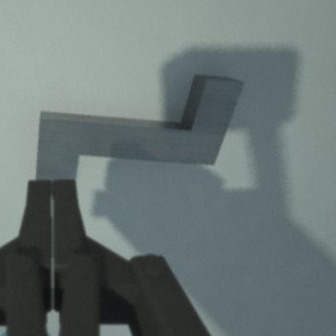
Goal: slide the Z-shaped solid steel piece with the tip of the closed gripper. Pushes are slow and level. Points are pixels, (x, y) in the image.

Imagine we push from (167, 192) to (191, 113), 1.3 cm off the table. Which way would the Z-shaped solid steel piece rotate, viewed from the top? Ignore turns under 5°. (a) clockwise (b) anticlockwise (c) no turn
b
